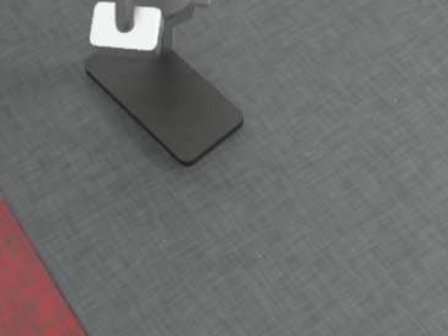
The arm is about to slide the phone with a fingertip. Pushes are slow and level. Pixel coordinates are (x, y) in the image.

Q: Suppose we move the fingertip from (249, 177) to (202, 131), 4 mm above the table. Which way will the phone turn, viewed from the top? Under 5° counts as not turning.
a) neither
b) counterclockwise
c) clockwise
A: a
